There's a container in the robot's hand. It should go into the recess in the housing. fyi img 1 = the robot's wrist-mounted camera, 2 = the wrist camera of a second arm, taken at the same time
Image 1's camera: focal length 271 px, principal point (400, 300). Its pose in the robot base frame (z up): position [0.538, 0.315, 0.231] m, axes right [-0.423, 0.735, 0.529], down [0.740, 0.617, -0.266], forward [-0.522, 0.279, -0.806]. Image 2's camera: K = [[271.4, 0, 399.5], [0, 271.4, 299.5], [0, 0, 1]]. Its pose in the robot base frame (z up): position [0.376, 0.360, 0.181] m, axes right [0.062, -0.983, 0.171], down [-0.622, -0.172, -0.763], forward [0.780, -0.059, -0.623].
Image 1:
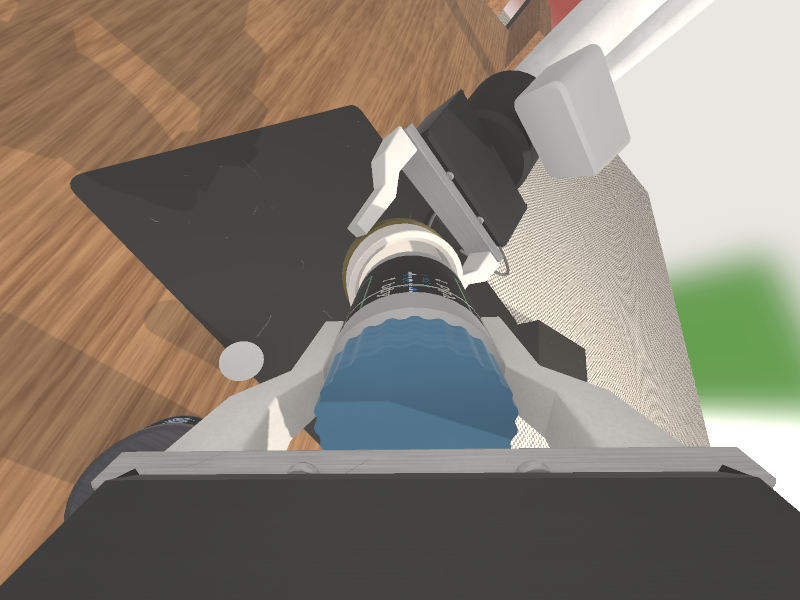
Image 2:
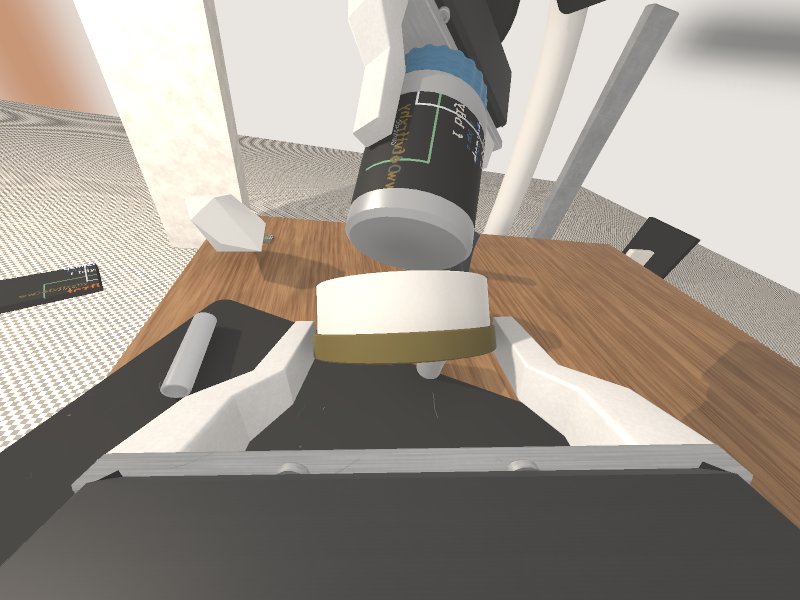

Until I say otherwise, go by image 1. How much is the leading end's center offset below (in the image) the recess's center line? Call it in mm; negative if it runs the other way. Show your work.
Leading end at (410, 301), recess at (408, 290)
Gap along the axis ≈ 14.1 mm
Pushed straight in, it lands at (403, 289)
Its miss has a component of 1.8 px up in the image
Scale that way ≈ 1.77 px/mm
Offset = 1.8 / 1.77 = 1.0 mm
Answer: -1.0

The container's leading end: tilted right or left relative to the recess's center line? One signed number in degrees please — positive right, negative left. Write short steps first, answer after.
Leading end at (410, 301)
50 mm back along its center line: (413, 371)
If it were straight, that would be at (456, 374)
The difference has a component of 42.6 px left
At about 3.16 px/mm, that's 42.6 / 3.16 = 13.5 mm
Its rear end leans asin(13.5 / 50) = 16° that way, so its leading end points right
Answer: 16

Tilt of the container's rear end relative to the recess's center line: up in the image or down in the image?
up
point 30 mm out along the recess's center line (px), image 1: (428, 319)
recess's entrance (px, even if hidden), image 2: (401, 285)
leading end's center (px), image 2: (406, 248)
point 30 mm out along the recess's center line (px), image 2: (397, 207)
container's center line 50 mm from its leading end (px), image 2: (426, 142)
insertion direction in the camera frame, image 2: [0.05, 1.00, -0.07]
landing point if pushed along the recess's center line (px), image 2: (408, 285)

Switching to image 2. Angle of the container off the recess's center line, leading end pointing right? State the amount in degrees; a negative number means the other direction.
-12

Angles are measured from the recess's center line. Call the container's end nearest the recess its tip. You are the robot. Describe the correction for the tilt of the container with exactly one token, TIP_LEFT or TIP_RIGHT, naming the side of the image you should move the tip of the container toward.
TIP_RIGHT
